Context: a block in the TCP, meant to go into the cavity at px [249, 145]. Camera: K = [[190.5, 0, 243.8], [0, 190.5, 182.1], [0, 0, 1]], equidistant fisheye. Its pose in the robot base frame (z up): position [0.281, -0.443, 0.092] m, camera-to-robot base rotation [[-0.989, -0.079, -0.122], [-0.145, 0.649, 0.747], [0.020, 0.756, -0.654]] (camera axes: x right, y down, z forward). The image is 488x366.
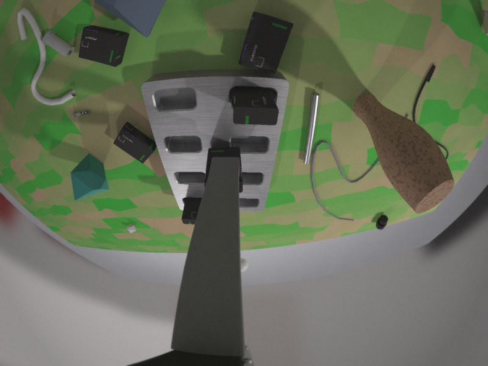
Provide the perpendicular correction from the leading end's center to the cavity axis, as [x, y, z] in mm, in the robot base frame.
[-18.9, -8.2, 0.0]
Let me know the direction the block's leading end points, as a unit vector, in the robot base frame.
[0.04, 0.03, -1.00]
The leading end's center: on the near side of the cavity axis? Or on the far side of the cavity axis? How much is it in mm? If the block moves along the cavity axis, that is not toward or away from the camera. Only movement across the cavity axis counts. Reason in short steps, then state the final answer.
Leading end at (224, 152), cavity at (249, 145)
Gap along the axis ≈ 2.5 mm
Pushed straight in, it lands at (224, 150)
Its miss has a component of 6.1 px to the far side
Scale that way ≈ 0.99 px/mm
Offset = 6.1 / 0.99 = 6.2 mm
=> Far side, 6.2 mm
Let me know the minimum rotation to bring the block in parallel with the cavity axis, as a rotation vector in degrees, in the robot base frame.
[-2, 2, 0]
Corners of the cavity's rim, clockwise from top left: (230, 136), (269, 137), (267, 153), (230, 152)
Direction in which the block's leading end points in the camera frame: [-0.06, -0.74, 0.67]
